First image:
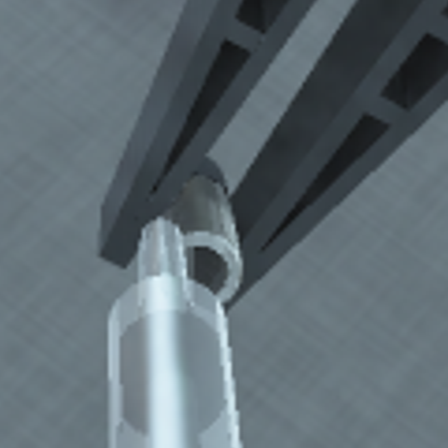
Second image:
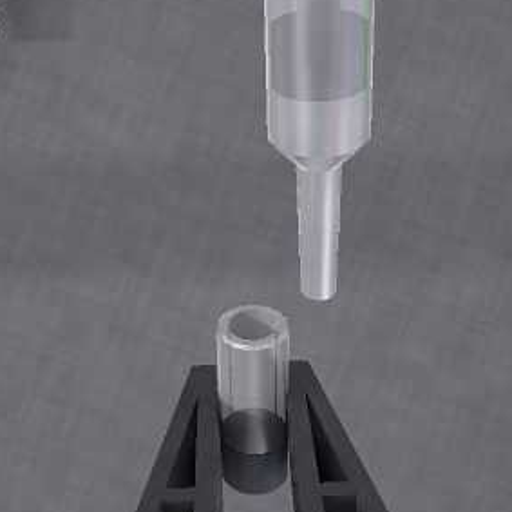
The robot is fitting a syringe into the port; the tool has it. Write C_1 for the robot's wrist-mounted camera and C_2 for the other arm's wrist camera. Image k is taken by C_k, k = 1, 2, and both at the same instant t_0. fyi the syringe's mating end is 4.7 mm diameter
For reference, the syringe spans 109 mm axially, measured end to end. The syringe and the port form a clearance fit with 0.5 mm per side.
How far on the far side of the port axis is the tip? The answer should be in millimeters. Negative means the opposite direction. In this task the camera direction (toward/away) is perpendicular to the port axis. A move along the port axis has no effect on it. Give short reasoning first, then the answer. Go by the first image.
The first image: tip at (160, 236), port at (199, 273)
The second image: tip at (318, 290), port at (252, 324)
Let g be the gap along the axis, d the offset away from the first image's camera, and s the offset to the right in the first image
s ≈ -3.2 mm
In the first image it looks -4.0 mm out along the axis: 0.39 g + 0.92 d + 0.02 s = -4.0
In the second image it looks 3.6 mm out along the axis: 0.79 g + 0.48 d - 0.39 s = 3.6
Solving: g = 7.5 mm, d = -7.5 mm
So: -7.5
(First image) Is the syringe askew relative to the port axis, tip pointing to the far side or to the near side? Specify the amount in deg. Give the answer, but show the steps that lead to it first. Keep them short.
If it were straight, the syringe would be seen about 22° from end-on
It's seen about 25° from end-on
Its rear end leans 25 - 22 = 3° to the far side, so its tip points to the near side
So: Near side, 3 deg
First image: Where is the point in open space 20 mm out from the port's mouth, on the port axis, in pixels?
(212, 358)
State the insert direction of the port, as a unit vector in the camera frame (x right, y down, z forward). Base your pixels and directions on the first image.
[0.02, -0.47, 0.88]
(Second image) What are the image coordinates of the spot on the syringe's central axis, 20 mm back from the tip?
(318, 122)
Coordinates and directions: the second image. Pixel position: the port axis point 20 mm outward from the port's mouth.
(250, 176)
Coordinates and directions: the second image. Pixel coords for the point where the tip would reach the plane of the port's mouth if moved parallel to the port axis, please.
(317, 344)
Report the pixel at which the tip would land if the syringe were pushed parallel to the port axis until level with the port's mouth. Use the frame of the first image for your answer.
(157, 208)
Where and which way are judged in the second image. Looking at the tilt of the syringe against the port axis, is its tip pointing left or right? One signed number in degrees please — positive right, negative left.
1
